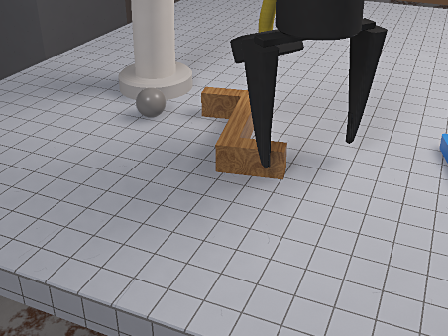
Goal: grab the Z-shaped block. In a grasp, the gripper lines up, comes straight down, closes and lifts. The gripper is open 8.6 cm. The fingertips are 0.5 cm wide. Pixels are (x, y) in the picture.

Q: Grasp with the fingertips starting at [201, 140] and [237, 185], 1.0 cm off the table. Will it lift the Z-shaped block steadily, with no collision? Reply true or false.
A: false
